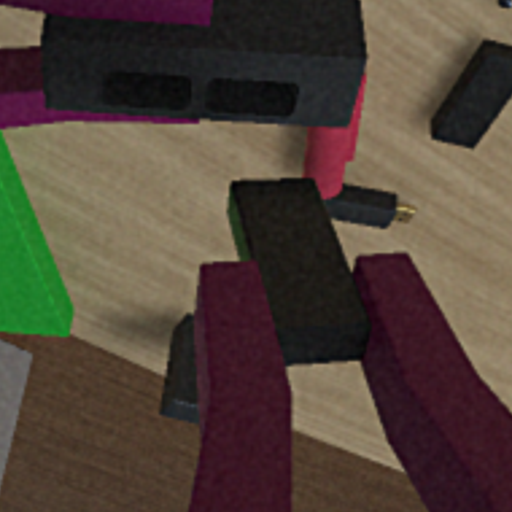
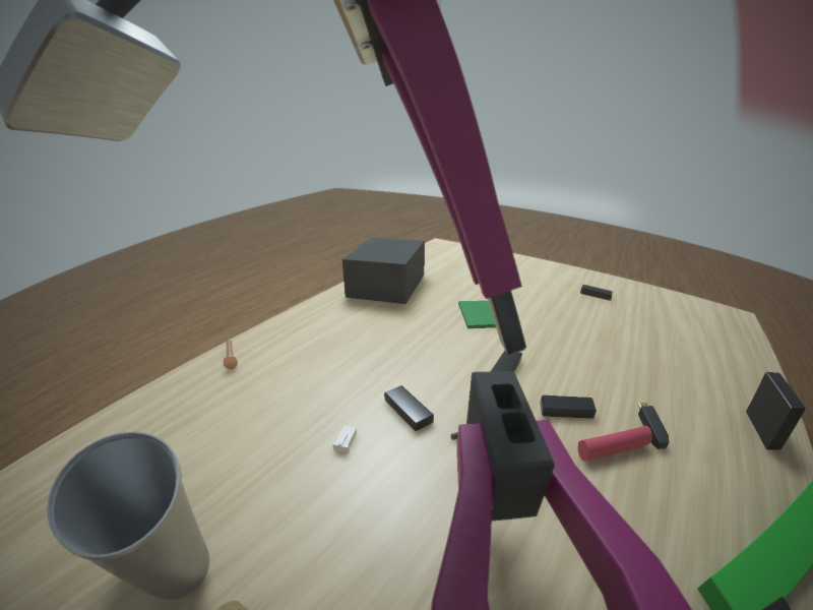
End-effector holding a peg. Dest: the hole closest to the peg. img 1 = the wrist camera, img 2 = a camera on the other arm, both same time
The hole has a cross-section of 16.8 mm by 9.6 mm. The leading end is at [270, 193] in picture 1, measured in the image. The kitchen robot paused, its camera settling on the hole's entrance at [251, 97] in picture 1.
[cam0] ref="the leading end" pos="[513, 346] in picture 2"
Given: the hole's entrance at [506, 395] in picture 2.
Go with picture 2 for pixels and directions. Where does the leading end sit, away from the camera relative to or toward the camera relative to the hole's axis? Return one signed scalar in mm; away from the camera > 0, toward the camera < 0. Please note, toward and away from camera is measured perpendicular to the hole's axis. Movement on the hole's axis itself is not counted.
3.5

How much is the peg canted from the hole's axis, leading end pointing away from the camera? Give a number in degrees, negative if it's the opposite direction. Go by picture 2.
-2

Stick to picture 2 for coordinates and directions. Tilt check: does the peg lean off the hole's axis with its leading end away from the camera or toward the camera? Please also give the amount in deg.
toward, 2 deg

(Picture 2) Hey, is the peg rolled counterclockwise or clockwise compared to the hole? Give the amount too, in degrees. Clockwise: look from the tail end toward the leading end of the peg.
clockwise, 1 deg

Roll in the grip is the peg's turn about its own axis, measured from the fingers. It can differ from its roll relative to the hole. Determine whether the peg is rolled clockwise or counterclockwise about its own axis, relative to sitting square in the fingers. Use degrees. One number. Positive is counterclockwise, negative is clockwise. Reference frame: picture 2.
0
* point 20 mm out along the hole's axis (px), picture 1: [251, 188]
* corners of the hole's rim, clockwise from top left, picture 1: [207, 77], [300, 82], [293, 117], [203, 111]
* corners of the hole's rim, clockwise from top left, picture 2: [490, 384], [512, 383], [523, 408], [498, 409]
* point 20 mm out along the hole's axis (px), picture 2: [512, 351]
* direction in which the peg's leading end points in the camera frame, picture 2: [0.33, 0.92, 0.22]
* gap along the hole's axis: 20.2 mm
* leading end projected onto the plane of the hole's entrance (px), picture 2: [506, 390]
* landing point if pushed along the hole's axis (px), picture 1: [268, 102]
